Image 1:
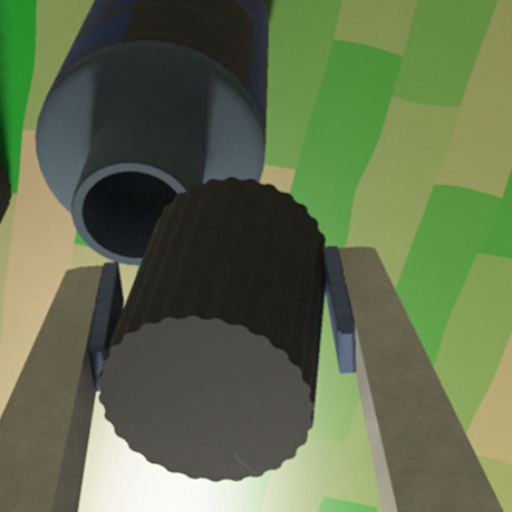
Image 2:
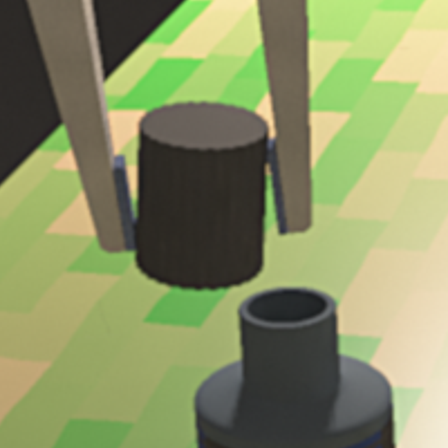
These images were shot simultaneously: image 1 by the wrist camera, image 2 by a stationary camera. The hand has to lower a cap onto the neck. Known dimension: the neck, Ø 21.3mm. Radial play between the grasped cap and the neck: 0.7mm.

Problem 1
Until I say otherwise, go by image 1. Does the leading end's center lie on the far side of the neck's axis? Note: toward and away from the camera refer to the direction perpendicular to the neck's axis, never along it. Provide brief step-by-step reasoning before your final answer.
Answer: Image 1: leading end at x=239, y=252, neck at x=134, y=215
Image 2: leading end at x=199, y=263, neck at x=287, y=306
Let g be the gap along the axis, d the offset away from image 1's camera, and s the offset to the right in image 1
s ≈ 17.7 mm
In image 1 it looks 1.8 mm out along the axis: 0.58 g + 0.81 d - 0.08 s = 1.8
In image 2 it looks 10.1 mm out along the axis: 0.91 g + 0.41 d + 0.1 s = 10.1
Solving: g = 10.9 mm, d = -3.8 mm
So: no
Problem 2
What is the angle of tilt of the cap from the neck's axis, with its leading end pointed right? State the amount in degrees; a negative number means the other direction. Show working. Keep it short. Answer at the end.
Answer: Leading end at x=239, y=252
30 mm back along its center line: x=206, y=393
If it were straight, that would be at x=230, y=395
The difference has a component of 23.5 px left
At about 7.89 px/mm, that's 23.5 / 7.89 = 3.0 mm
Its tail end leans asin(3.0 / 30) = 6° that way, so its leading end points right
So: +6
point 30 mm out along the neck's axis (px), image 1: x=103, y=338
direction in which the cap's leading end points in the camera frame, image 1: [0.13, -0.43, 0.89]
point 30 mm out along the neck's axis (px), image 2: x=278, y=176
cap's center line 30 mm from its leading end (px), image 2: x=203, y=132
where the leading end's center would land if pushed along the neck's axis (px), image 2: x=202, y=309
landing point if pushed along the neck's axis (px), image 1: x=242, y=213
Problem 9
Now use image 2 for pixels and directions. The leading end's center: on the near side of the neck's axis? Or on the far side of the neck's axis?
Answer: far side
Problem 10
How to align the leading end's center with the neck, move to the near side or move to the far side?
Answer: near side
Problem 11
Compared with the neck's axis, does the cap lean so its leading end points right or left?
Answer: left
